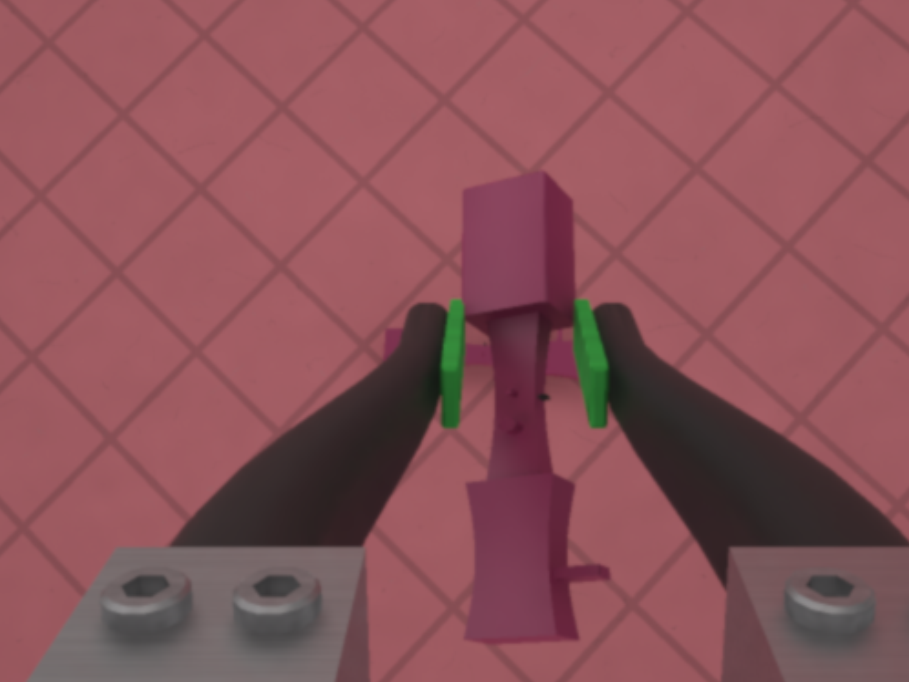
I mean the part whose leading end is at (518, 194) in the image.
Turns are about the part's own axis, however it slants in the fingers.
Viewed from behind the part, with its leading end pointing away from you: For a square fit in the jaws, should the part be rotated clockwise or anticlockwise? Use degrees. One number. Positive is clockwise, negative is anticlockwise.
27

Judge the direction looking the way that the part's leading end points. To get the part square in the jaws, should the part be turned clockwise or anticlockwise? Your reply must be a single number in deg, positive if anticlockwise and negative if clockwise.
-27

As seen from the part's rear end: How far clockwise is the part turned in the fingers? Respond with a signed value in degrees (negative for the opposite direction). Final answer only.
-27
